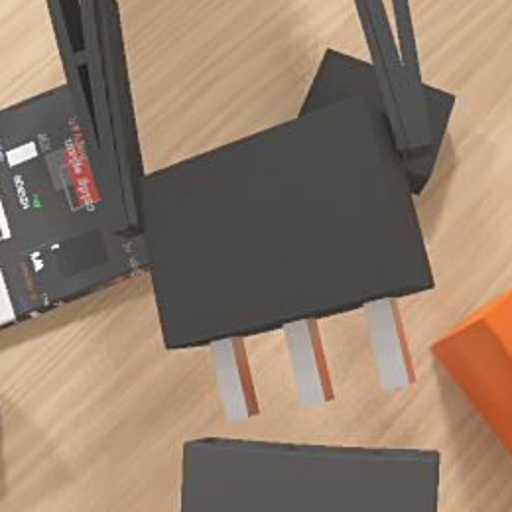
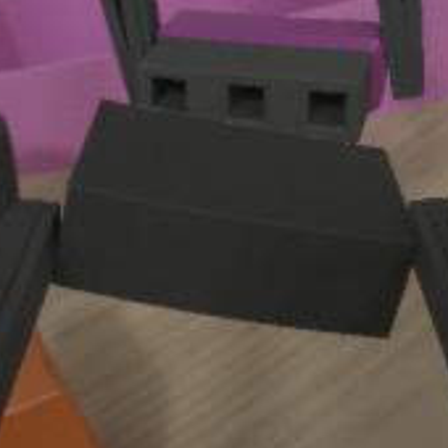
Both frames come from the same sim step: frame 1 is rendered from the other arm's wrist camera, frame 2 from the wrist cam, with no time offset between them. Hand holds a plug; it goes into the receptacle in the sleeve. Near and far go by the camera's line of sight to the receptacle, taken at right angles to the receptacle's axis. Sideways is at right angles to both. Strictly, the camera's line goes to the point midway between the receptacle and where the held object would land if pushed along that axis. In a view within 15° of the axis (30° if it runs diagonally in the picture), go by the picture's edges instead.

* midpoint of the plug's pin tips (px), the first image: (318, 403)
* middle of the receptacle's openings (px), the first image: (313, 448)
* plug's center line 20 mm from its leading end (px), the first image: (286, 264)
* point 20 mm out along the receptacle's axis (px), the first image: (319, 303)
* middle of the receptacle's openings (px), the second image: (245, 105)
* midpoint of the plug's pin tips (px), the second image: (234, 135)
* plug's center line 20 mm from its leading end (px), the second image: (234, 197)
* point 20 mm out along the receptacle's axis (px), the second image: (206, 166)
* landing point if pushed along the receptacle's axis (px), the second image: (244, 117)
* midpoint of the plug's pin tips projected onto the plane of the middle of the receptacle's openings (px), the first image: (316, 447)

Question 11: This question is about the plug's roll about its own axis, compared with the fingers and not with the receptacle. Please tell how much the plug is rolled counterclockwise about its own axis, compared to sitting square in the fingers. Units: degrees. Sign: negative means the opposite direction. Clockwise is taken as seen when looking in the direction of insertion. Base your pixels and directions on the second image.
-11

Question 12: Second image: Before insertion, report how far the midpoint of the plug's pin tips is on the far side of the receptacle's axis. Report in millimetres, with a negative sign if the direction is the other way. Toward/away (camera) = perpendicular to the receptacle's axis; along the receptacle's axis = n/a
1.8

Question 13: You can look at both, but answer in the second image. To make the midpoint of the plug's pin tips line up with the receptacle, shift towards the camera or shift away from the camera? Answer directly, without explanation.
towards

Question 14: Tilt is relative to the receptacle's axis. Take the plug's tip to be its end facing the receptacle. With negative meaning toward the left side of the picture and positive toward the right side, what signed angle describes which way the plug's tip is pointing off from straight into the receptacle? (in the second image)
-11°

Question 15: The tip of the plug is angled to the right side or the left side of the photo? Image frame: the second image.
It is angled to the left side.

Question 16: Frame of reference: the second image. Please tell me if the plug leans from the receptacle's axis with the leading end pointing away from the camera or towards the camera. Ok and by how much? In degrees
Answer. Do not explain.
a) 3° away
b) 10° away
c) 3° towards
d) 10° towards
b

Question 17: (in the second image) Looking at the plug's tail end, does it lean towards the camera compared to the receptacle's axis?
yes

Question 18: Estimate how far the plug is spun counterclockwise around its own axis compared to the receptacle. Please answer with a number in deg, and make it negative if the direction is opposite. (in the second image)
-11

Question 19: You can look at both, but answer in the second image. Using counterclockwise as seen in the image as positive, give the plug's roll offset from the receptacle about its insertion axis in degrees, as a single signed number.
-11

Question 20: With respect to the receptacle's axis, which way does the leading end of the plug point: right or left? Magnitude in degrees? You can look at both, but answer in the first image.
15° right

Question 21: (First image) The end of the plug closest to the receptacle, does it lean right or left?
It leans right.
